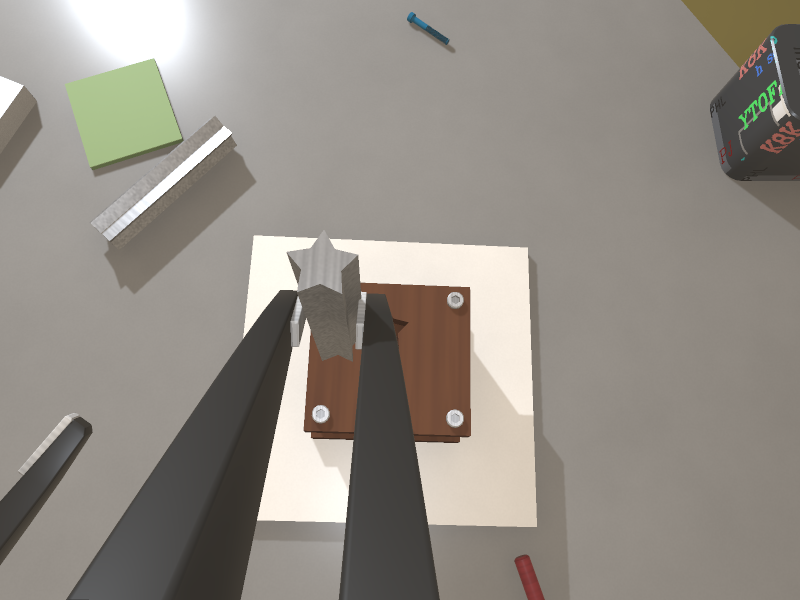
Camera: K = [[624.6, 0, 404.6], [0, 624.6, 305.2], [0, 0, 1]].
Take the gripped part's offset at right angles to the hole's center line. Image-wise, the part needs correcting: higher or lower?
Higher

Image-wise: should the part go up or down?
Up

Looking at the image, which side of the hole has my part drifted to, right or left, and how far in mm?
Left, 15.2 mm

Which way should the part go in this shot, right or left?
It should go right.
